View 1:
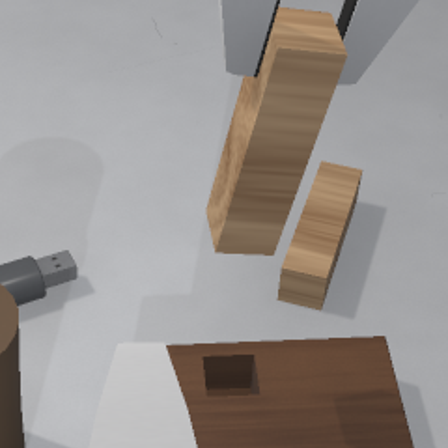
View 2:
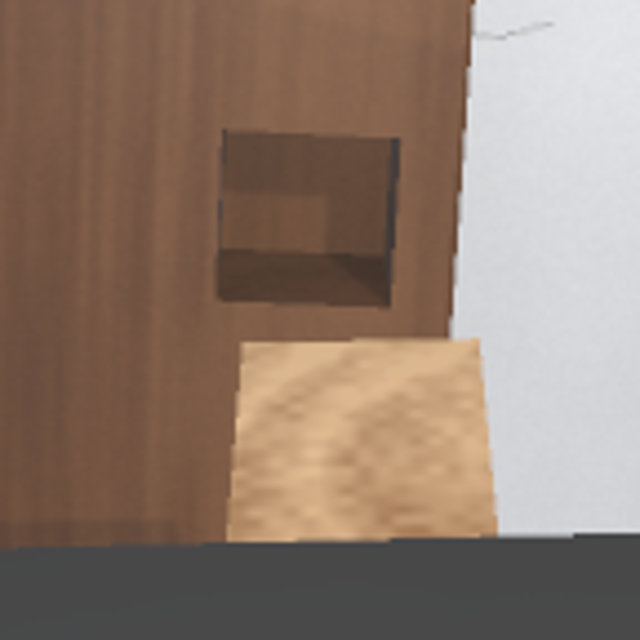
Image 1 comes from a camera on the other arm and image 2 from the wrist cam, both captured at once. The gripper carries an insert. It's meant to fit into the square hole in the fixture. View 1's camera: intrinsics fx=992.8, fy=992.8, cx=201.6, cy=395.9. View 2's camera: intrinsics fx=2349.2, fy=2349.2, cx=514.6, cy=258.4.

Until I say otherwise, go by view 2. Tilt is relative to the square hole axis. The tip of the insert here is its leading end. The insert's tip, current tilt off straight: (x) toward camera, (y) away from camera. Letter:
x
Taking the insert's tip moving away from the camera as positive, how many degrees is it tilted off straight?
-10°
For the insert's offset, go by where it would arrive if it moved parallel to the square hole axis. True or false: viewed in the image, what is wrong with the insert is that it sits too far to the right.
True
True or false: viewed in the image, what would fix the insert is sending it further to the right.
False
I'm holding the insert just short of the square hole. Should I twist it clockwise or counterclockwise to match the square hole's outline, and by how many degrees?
Clockwise, 4 degrees.
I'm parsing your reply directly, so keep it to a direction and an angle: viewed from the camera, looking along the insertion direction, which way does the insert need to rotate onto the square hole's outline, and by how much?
clockwise 4°
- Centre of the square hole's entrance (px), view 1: (231, 375)
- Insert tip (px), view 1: (239, 232)
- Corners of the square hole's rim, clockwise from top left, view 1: (202, 356), (254, 354), (260, 394), (206, 397)
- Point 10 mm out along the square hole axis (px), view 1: (232, 352)
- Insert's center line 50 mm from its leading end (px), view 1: (296, 56)
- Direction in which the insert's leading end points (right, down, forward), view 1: [-0.21, 0.61, 0.77]
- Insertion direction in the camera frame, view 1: [-0.03, 0.62, 0.78]
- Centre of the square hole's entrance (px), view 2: (307, 220)
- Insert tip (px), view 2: (363, 441)
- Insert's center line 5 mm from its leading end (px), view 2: (363, 483)
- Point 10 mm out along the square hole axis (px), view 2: (308, 254)
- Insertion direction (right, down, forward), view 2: [-0.09, -0.29, 0.95]
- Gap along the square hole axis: 51 mm
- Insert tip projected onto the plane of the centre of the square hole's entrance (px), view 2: (345, 220)
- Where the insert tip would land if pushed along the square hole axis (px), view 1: (229, 366)
